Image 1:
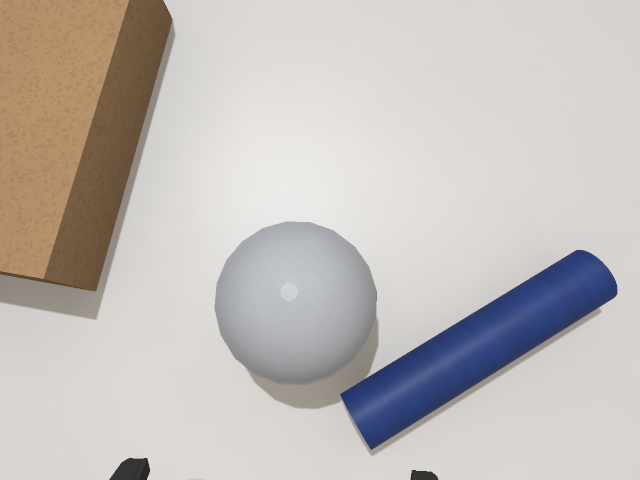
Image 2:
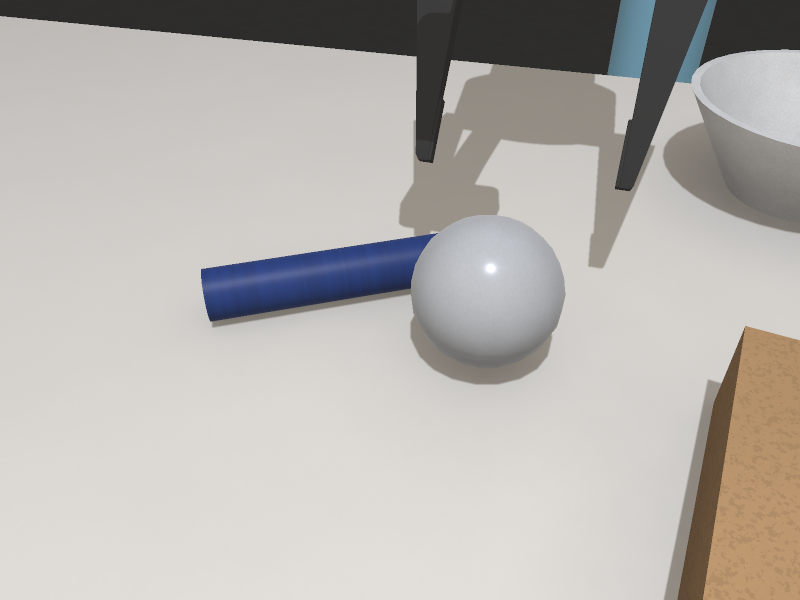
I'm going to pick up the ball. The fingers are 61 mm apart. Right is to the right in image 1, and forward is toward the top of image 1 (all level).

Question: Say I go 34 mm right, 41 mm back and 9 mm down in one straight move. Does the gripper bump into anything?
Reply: No.
